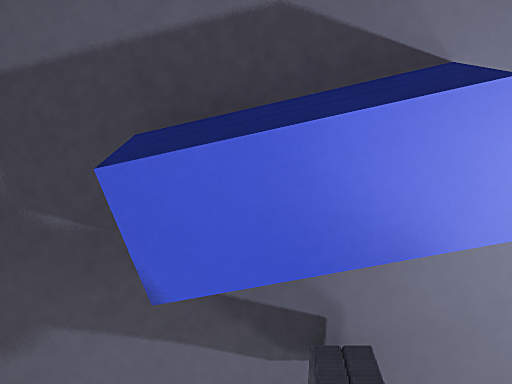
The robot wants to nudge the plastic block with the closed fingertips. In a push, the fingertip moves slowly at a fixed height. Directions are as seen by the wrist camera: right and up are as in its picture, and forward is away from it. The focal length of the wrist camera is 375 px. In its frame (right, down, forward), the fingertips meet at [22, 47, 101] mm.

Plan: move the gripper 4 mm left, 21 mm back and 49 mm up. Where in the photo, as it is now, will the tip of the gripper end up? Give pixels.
[340, 185]

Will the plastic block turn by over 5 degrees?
Yes
